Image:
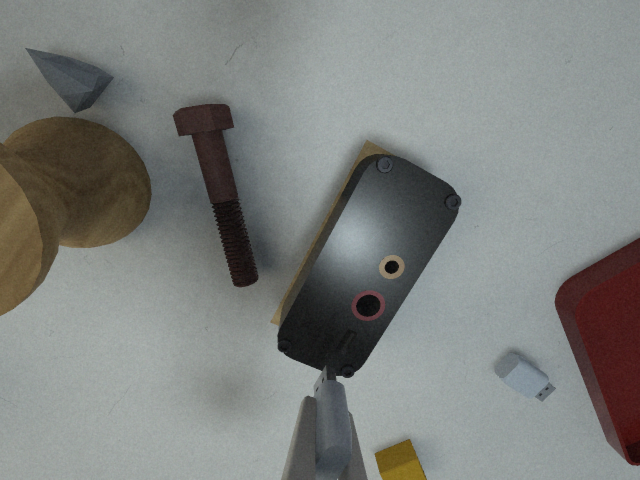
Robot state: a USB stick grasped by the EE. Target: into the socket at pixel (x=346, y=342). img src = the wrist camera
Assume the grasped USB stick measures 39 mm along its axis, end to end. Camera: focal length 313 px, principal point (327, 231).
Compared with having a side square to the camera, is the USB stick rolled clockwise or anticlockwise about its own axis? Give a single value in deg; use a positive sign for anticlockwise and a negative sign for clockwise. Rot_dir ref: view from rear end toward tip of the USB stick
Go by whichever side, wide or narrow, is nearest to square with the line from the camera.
-31
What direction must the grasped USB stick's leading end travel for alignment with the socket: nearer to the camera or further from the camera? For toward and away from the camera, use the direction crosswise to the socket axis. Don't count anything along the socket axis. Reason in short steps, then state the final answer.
Tip at (324, 376), socket at (346, 342)
Gap along the axis ≈ 8.3 mm
Pushed straight in, it lands at (323, 363)
Its miss has a component of 18.6 px further from the camera
Scale that way ≈ 1.89 px/mm
Offset = 18.6 / 1.89 = 9.8 mm
So: nearer
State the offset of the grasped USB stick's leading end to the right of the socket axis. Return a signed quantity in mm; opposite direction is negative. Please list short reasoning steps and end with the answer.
Tip at (324, 376), socket at (346, 342)
Gap along the axis ≈ 8.3 mm
Pushed straight in, it lands at (323, 363)
Its miss has a component of 25.4 px to the left
Scale that way ≈ 2.21 px/mm
Offset = 25.4 / 2.21 = 11.5 mm
So: -11.5
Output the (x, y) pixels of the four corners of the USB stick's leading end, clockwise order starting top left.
(326, 364), (335, 367), (322, 389), (313, 385)
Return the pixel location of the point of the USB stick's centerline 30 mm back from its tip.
(328, 439)
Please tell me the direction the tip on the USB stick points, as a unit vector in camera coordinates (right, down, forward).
[-0.06, -0.27, 0.96]
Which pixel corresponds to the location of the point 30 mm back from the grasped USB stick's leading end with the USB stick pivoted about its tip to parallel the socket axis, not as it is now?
(328, 440)
